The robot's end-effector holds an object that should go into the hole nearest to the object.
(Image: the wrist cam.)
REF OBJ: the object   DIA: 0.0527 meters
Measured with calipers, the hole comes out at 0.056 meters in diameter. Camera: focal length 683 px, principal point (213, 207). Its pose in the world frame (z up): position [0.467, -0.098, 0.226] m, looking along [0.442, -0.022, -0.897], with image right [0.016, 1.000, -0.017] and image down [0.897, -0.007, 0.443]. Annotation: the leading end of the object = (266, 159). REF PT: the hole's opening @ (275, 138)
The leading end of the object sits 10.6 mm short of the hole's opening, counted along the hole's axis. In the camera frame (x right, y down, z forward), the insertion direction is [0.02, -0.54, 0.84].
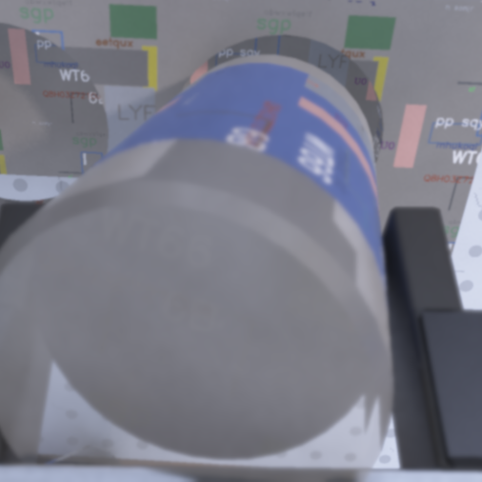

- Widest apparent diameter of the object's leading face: 194 px
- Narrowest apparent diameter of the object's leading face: 184 px
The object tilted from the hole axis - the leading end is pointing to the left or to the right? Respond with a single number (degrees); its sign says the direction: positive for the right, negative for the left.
+8
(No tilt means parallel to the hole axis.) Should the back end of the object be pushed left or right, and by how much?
Right, 8°
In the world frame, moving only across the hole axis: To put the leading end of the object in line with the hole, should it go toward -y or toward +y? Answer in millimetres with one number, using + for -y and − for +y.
-3.0
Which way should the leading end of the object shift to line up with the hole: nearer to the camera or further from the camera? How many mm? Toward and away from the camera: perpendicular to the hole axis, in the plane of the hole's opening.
Nearer, 0.1 mm
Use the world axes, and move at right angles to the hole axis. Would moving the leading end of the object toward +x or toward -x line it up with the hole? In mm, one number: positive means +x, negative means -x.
-0.5
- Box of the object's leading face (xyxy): [172, 62, 365, 248]
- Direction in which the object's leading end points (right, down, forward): [0.19, -0.35, 0.92]
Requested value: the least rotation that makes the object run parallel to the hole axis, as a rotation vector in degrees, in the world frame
[-10, 12, 1]
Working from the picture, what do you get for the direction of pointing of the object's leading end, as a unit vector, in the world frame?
[0.09, 0.18, -0.98]
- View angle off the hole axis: 27°
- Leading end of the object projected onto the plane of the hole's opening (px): (264, 140)
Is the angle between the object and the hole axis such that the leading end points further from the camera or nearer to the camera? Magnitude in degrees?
Further, 13°
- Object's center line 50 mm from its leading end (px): (233, 238)
